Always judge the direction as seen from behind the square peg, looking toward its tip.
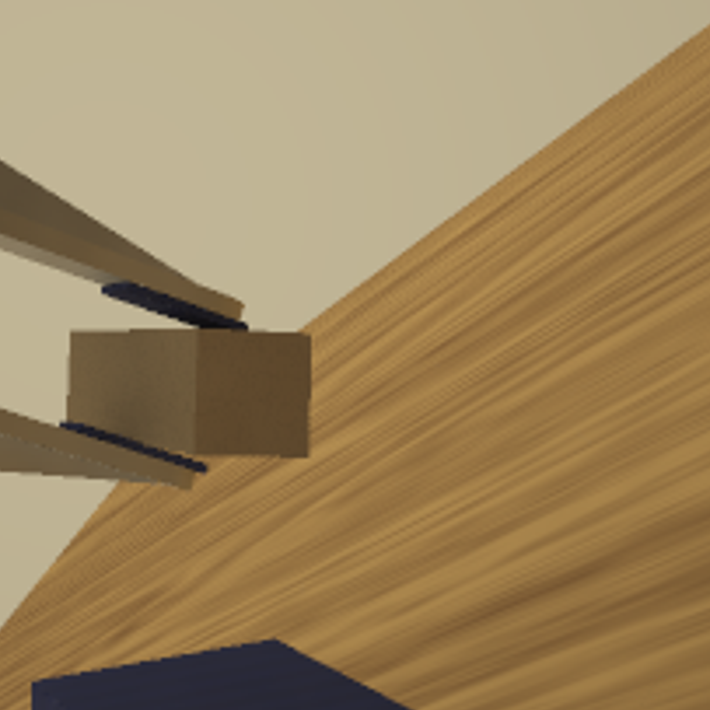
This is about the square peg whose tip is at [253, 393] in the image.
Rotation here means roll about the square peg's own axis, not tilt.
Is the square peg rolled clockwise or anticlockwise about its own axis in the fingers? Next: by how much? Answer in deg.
16 degrees clockwise
